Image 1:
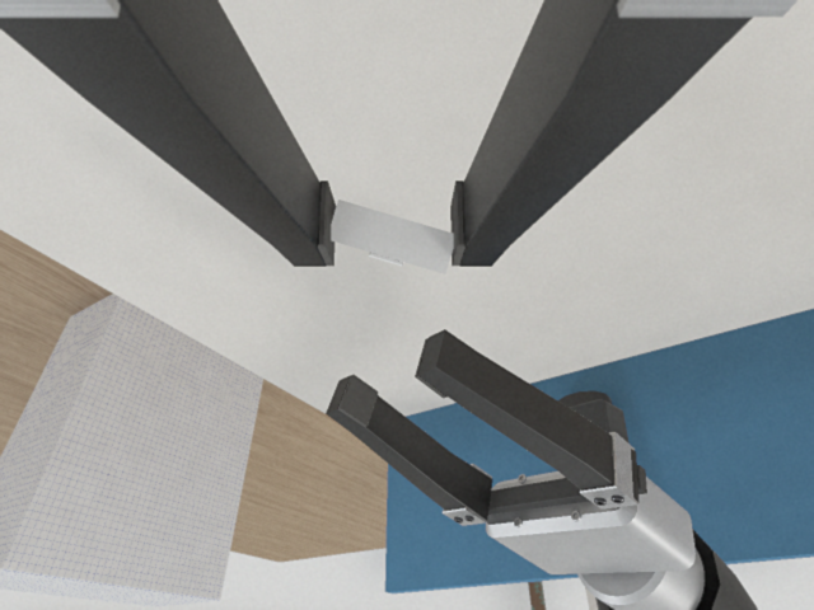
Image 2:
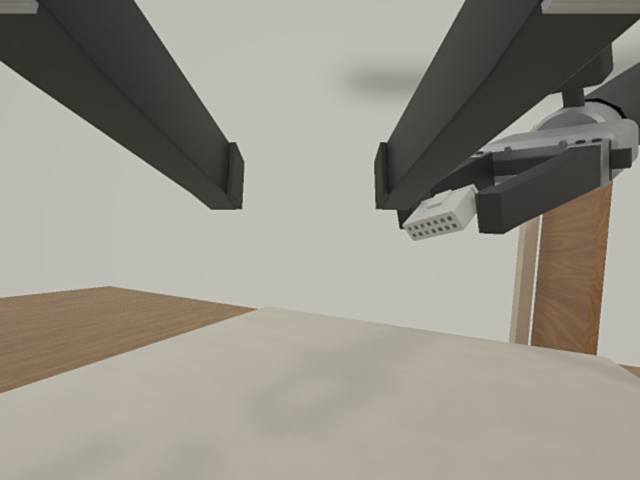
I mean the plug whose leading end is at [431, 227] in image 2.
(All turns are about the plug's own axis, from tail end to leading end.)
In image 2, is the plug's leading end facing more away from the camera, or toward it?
Toward
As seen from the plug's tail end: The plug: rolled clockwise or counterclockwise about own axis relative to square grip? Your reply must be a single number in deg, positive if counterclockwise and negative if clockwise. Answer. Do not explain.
-16.4
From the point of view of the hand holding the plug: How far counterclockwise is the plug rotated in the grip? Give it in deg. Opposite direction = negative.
-16.4
